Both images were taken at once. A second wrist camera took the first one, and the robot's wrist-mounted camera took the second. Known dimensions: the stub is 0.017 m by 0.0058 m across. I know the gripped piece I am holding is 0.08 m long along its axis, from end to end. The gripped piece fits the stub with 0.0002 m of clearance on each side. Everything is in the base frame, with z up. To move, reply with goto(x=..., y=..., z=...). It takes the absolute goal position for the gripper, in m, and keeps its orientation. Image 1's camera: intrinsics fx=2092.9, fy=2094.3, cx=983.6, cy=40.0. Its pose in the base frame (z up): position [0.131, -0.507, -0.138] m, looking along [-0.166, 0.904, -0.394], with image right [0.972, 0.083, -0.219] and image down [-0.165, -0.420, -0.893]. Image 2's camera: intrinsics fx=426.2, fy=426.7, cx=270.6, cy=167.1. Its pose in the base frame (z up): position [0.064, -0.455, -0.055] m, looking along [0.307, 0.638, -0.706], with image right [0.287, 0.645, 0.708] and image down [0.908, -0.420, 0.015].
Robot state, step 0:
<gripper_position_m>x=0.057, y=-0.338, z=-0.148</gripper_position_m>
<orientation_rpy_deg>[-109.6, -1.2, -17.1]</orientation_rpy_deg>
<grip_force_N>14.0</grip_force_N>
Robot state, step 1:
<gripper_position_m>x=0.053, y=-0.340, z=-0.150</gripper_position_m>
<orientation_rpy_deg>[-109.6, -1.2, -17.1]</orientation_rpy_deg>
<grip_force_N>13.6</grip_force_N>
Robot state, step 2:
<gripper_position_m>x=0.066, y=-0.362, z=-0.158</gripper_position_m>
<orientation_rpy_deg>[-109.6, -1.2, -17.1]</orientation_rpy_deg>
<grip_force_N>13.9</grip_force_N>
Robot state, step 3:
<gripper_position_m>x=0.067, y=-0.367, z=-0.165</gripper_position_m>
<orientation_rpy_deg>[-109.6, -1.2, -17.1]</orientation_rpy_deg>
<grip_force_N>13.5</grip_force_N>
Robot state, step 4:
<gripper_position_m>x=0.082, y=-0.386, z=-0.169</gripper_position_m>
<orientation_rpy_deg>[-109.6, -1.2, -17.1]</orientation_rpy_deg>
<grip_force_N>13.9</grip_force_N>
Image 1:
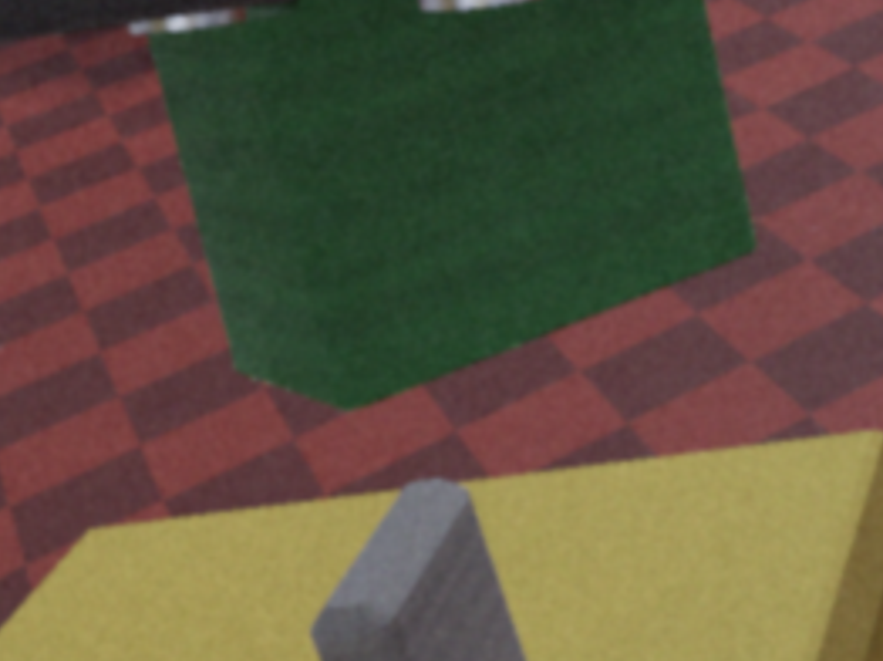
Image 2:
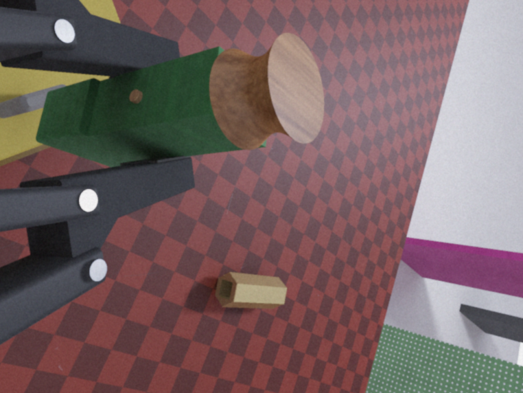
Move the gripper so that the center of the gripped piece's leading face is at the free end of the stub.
goto(x=0.069, y=-0.386, z=-0.185)
